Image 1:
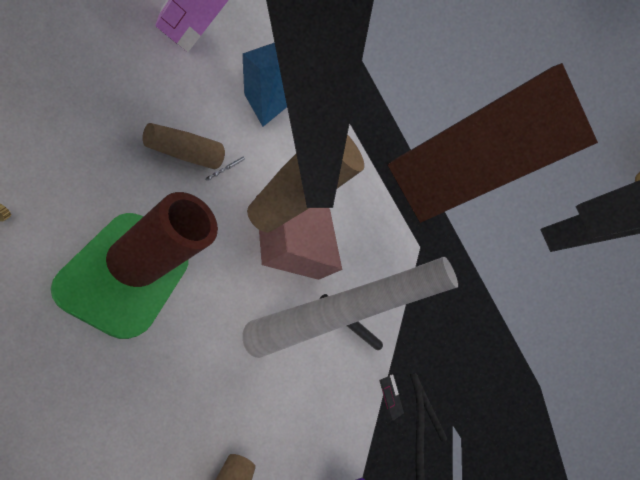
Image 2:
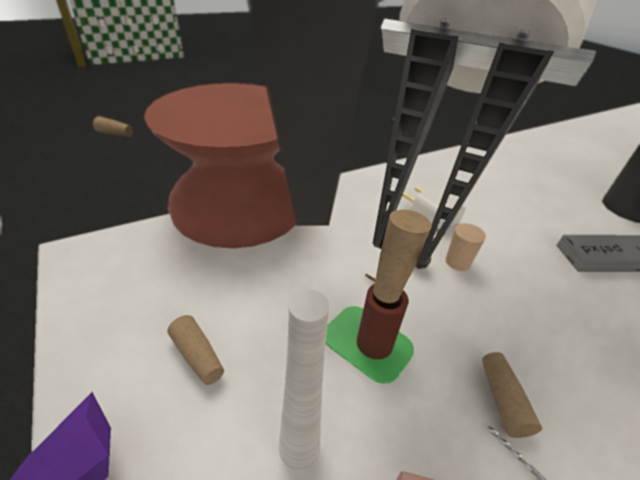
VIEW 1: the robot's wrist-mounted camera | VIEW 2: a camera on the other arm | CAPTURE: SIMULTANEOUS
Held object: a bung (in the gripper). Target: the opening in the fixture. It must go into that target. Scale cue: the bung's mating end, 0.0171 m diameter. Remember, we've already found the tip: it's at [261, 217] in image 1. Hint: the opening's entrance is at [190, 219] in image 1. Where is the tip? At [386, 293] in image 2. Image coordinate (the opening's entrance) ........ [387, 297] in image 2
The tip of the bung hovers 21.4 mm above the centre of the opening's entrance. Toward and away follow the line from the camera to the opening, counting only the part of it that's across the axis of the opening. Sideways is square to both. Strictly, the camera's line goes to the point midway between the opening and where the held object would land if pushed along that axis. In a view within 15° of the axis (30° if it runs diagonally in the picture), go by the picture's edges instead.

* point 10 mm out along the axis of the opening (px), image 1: [205, 208]
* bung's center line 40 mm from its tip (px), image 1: [336, 154]
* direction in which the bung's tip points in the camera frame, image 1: [-0.70, 0.46, 0.55]
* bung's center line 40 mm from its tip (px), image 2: [408, 227]
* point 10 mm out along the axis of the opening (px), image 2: [390, 285]
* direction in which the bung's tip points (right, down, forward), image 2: [-0.12, 0.80, 0.59]
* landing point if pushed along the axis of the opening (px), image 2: [379, 319]
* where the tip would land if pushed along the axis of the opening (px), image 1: [227, 239]
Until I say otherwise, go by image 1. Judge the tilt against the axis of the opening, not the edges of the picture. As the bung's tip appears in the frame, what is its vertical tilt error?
Tip tilted down
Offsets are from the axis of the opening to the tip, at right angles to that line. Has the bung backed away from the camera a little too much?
Yes
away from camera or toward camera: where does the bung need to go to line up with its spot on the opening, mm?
toward camera, 9.3 mm
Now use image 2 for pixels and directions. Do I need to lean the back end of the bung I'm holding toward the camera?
Yes.
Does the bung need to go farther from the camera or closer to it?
Farther from the camera, by 17.2 mm.
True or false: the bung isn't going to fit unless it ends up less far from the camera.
False
